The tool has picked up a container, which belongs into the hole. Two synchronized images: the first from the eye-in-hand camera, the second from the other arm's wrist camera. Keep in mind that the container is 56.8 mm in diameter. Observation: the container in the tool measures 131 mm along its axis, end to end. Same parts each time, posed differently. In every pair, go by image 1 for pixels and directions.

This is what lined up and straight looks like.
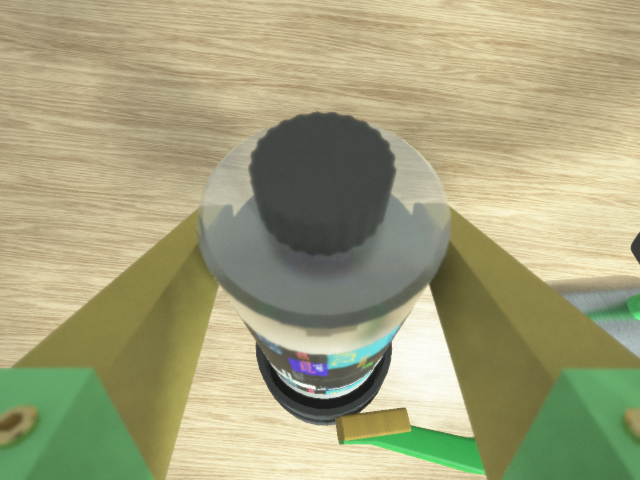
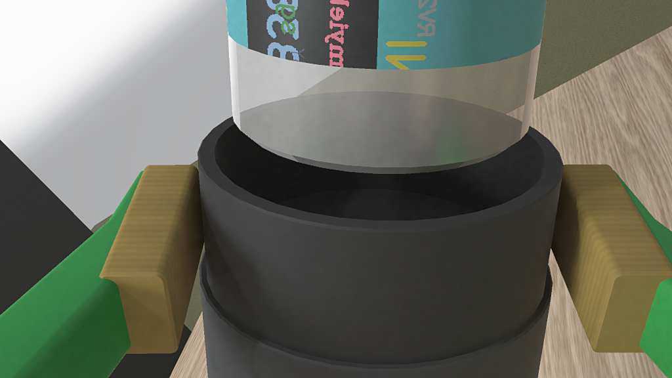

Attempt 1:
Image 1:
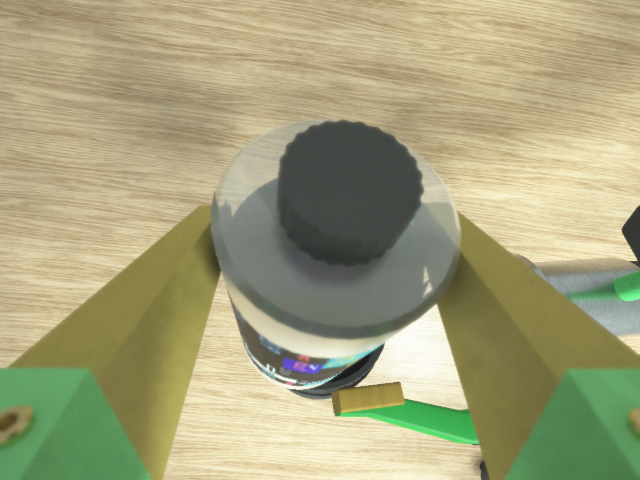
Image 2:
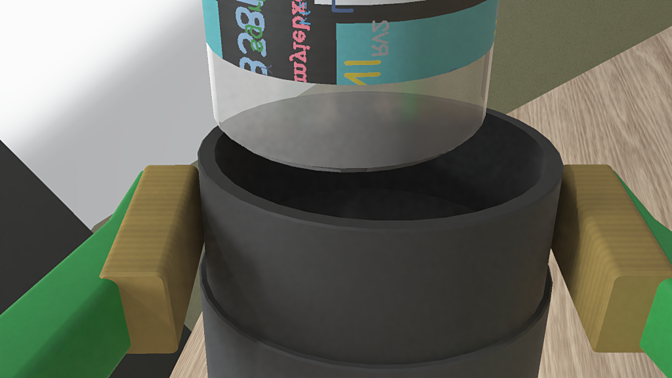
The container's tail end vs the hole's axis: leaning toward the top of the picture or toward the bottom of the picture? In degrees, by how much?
0.1° up

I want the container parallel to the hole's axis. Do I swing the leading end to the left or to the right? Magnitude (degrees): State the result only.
6.3° right
